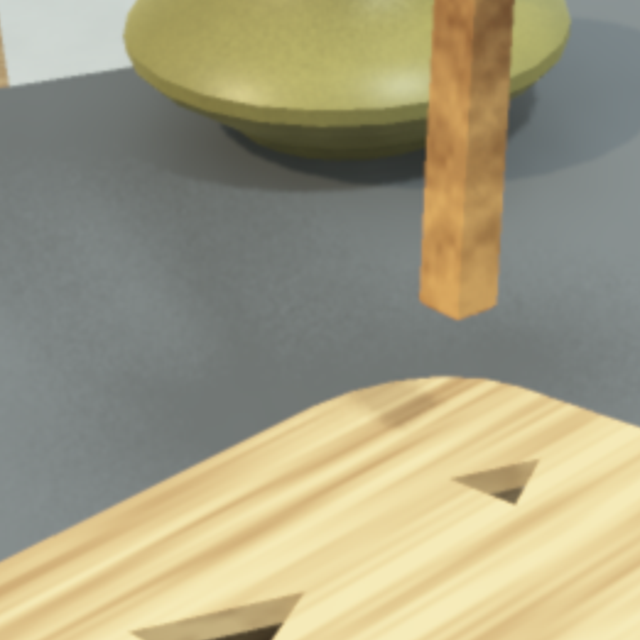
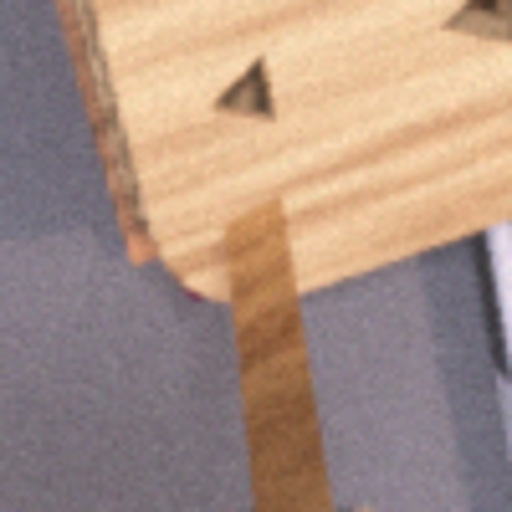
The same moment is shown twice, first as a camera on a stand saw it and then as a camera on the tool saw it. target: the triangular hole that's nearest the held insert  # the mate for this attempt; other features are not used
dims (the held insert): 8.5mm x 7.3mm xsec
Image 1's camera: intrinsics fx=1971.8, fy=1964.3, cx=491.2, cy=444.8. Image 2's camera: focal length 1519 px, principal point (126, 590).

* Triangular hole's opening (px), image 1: (501, 480)
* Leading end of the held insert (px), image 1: (457, 311)
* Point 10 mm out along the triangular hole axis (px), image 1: (490, 397)
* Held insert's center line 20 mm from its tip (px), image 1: (467, 127)
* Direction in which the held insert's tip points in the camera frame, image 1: [-0.06, 0.95, 0.30]
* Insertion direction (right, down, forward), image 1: [0.12, 0.88, 0.46]
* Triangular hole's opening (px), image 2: (249, 95)
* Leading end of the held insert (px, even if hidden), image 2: (260, 222)
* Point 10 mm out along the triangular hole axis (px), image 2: (273, 123)
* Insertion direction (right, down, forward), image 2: [-0.24, -0.61, 0.75]
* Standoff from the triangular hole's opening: 15.4 mm
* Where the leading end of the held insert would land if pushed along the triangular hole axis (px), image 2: (225, 174)
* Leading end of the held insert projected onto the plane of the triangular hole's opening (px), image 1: (475, 437)
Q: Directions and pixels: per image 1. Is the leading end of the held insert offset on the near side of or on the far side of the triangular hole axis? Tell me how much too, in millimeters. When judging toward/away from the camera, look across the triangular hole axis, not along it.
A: 11.1 mm to the far side
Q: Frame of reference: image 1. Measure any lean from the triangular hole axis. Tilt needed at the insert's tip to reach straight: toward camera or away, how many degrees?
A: Away, 10°
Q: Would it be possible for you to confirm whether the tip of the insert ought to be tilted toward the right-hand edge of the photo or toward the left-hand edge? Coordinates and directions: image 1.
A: It ought to be tilted toward the right-hand edge.
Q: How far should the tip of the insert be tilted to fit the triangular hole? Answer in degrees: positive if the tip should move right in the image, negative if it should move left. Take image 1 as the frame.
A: +11°
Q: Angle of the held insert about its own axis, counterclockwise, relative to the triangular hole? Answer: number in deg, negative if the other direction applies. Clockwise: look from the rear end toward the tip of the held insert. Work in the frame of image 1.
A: -13
